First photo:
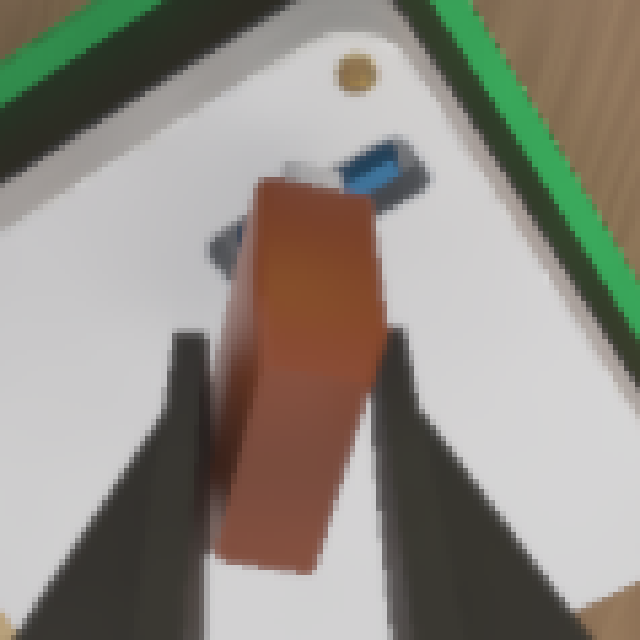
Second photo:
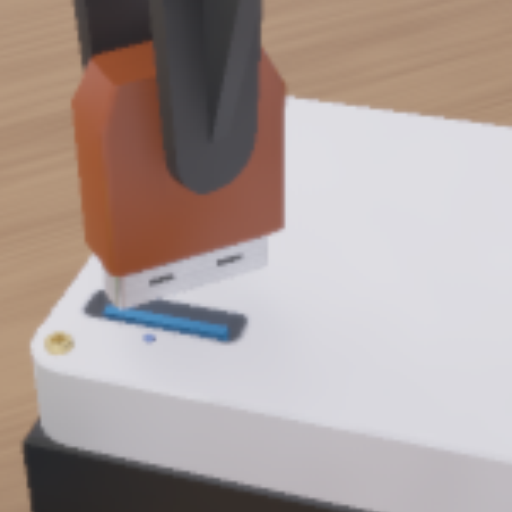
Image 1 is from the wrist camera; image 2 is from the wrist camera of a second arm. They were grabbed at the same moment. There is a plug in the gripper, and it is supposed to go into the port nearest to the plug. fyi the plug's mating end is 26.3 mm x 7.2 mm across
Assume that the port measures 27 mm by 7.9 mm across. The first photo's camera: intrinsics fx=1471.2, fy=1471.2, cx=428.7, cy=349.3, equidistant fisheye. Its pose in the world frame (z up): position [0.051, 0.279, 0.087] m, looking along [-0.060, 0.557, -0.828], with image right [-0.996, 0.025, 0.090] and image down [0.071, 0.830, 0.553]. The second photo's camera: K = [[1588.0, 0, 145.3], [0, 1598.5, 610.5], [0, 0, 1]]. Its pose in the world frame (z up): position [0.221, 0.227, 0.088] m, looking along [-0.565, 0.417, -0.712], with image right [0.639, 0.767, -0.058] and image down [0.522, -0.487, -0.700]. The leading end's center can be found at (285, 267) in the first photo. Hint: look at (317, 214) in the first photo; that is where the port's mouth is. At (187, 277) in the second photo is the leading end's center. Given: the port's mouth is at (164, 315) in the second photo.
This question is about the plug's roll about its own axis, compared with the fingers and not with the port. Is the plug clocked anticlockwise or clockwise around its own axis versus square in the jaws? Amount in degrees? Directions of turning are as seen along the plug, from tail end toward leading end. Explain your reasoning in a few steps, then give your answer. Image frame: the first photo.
Across its leading end, its midline runs from (253, 261) to (317, 273)
Square in the fingers, that would run from (253, 268) to (318, 266)
So it's rolled about 13° clockwise
Answer: Clockwise, 13°
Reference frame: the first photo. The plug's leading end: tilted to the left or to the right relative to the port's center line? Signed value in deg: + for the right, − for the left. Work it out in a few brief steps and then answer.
Leading end at (285, 267)
30 mm back along its center line: (288, 430)
If it were straight, that would be at (288, 430)
The difference has a component of 0.0 px to the left
At about 10.69 px/mm, that's 0.0 / 10.69 = 0.0 mm
Its tail end leans asin(0.0 / 30) = 0° that way
Answer: 0
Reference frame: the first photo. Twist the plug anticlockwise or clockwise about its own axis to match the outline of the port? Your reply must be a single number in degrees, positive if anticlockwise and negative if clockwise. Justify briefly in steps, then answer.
Across its leading end, its midline runs from (253, 261) to (317, 273)
Matched to the port, that would run from (267, 243) to (303, 290)
So it's rolled about 44° anticlockwise
Answer: -44
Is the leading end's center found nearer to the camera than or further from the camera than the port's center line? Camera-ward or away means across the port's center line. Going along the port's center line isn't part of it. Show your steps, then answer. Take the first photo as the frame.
The first photo: leading end at (285, 267), port at (317, 214)
The second photo: leading end at (187, 277), port at (164, 315)
Let g be the gap along the axis, d the offset away from the first photo's camera, and s the offset to the right in the first photo
s ≈ -3.8 mm
In the first photo it looks 5.6 mm out along the axis: 0.48 g + 0.88 d + 0.02 s = 5.6
In the second photo it looks 5.7 mm out along the axis: 0.82 g + 0.34 d + 0.46 s = 5.7
Solving: g = 8.3 mm, d = 1.9 mm
Answer: Further
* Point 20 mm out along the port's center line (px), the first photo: (322, 307)
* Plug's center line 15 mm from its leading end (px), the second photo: (183, 192)
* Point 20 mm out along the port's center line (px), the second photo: (158, 206)
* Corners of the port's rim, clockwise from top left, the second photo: (97, 288), (251, 315), (235, 344), (78, 314)
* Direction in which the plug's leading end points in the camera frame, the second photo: [0.06, 0.70, 0.71]
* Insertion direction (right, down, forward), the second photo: [0.06, 0.70, 0.71]
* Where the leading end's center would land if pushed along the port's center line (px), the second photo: (189, 320)
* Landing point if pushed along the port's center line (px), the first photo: (285, 231)
